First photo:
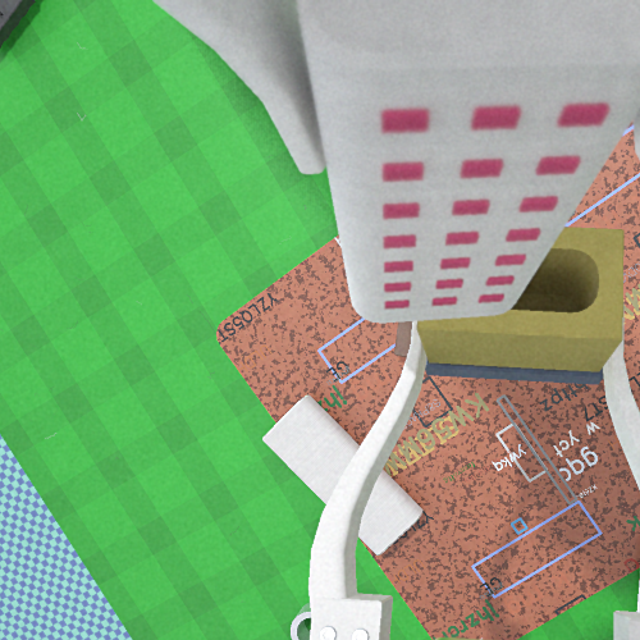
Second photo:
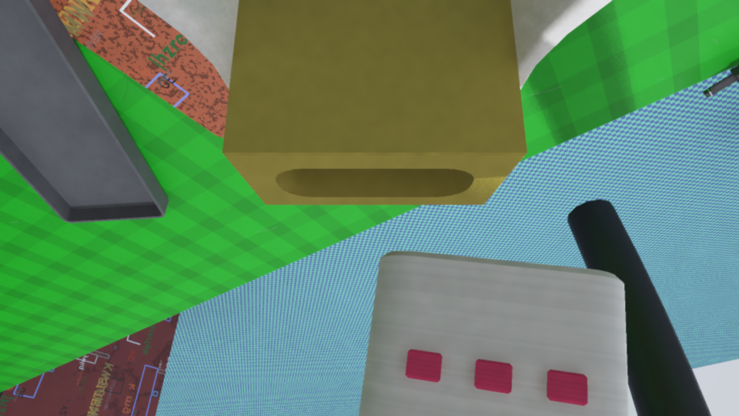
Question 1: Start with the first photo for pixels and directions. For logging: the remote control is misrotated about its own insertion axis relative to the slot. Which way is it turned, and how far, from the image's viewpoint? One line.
counterclockwise 9 degrees
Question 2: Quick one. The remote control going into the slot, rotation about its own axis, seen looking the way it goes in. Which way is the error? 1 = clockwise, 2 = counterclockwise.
2
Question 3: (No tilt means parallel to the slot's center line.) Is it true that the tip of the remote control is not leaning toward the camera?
Yes
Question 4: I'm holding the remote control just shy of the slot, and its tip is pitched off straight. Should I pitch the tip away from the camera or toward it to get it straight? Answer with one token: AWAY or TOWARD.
TOWARD
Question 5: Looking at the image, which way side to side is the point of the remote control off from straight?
Left
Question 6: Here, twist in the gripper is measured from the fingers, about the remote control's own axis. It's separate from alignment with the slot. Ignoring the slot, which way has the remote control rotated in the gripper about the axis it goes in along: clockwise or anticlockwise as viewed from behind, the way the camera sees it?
anticlockwise
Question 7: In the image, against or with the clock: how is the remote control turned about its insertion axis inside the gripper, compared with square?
against the clock
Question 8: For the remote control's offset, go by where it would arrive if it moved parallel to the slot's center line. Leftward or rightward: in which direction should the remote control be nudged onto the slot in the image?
Rightward
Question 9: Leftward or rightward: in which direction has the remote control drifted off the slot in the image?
Leftward
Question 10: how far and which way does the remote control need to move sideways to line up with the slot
21.1 mm right
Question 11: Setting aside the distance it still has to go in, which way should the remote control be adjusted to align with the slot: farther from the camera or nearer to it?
Farther
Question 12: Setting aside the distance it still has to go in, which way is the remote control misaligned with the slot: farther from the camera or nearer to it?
Nearer
